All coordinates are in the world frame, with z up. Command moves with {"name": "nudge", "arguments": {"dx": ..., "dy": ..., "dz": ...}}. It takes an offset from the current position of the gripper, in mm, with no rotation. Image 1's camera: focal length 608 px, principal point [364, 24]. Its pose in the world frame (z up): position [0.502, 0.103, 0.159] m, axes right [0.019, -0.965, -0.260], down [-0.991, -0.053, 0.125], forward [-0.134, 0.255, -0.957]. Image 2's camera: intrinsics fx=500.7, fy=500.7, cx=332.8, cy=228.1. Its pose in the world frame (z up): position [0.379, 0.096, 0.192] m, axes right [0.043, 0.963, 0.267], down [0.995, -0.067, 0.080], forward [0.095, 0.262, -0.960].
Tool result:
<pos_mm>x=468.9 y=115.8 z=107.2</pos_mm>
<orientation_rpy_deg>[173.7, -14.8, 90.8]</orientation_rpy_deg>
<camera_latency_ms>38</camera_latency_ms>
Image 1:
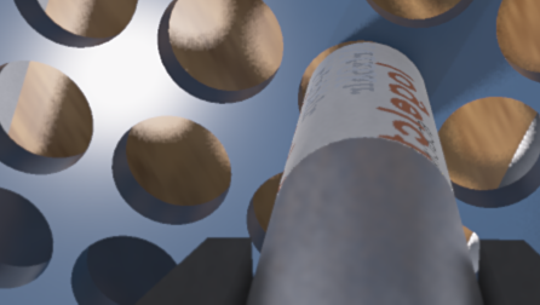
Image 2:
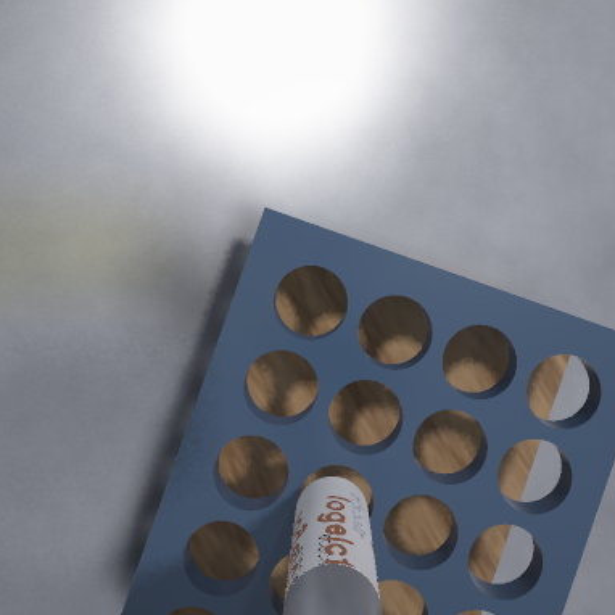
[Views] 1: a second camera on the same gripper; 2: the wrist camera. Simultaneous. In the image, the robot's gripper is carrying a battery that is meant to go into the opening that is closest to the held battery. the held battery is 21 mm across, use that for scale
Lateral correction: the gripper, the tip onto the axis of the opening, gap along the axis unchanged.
{"name": "nudge", "arguments": {"dx": -1.2, "dy": 1.2, "dz": 0.2}}
